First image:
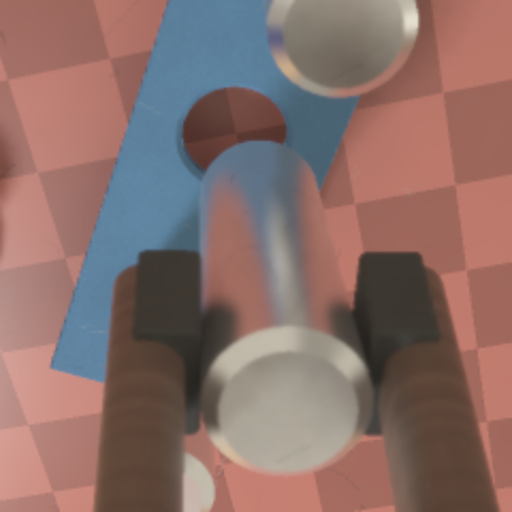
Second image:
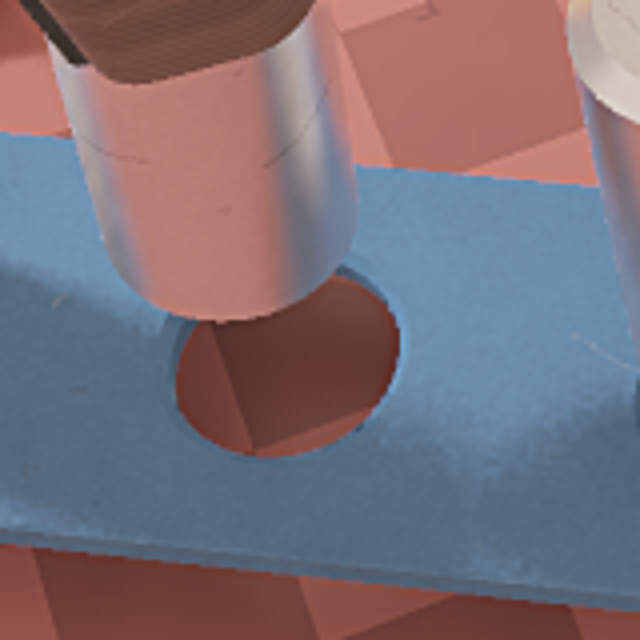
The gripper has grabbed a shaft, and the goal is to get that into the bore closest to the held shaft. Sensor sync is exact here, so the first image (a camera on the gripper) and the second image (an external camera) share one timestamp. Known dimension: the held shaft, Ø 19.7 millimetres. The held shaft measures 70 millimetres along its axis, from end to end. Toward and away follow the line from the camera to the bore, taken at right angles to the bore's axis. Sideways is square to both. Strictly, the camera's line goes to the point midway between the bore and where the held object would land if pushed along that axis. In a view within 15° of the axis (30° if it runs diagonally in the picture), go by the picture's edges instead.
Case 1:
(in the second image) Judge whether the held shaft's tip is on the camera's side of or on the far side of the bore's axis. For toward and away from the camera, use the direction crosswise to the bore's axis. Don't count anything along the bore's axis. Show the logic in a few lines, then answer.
The second image: tip at [234, 226], bore at [282, 349]
The first image: tip at [258, 192], bore at [234, 138]
Let g be the gap along the axis, d the offset away from the second image's camera, and s the offset to the right in the second image
s ≈ 0.2 mm
In the second image it looks 10.2 mm out along the axis: 0.55 g + 0.83 d = 10.2
In the first image it looks 3.8 mm across the axis (right is positive): -0.98 d - 0.22 s = 3.8
Solving: g = 24.5 mm, d = -3.9 mm
Answer: Camera's side
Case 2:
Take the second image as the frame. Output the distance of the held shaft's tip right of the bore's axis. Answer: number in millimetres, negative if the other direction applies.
0.2
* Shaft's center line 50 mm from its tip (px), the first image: [277, 331]
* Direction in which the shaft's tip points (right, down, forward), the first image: [0.00, -0.37, 0.93]
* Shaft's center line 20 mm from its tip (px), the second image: [202, 75]
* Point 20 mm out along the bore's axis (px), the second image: [229, 221]
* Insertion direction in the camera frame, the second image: [0.05, 0.54, 0.84]
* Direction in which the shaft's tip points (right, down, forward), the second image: [-0.06, 0.54, 0.84]
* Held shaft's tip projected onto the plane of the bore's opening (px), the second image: [299, 383]
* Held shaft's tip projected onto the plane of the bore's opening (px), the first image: [254, 132]
